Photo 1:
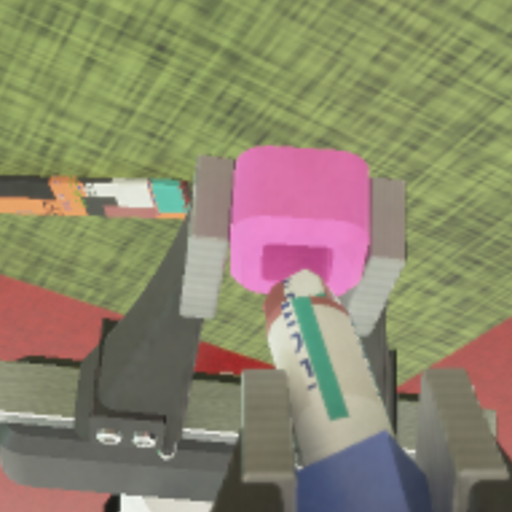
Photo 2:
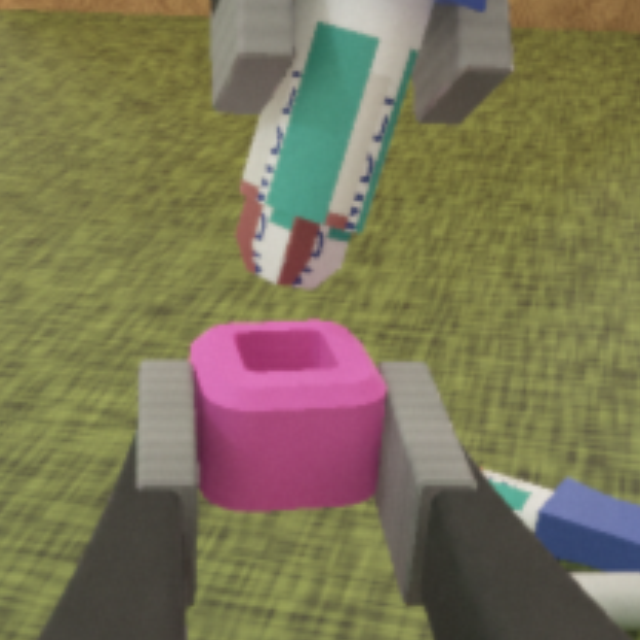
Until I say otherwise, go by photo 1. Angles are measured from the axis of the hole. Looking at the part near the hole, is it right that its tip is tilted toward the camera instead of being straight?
No
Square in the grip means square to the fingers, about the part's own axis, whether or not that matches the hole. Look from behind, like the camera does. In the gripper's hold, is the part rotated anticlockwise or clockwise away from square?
It's rotated anticlockwise by 27 degrees.
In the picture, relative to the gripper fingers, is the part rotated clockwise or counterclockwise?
It's rotated counterclockwise.
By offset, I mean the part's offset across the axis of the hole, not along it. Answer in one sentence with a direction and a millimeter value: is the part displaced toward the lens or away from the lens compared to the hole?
It is displaced 5.1 mm toward the lens.
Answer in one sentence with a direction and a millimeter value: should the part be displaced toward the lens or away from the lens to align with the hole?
It should be displaced 5.1 mm away from the lens.
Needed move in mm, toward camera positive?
-5.1 mm
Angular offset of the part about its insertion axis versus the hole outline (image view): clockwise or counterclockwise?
counterclockwise
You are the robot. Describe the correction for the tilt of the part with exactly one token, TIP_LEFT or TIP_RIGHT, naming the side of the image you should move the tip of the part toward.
TIP_RIGHT
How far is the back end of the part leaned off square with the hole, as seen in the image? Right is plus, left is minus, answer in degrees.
16°
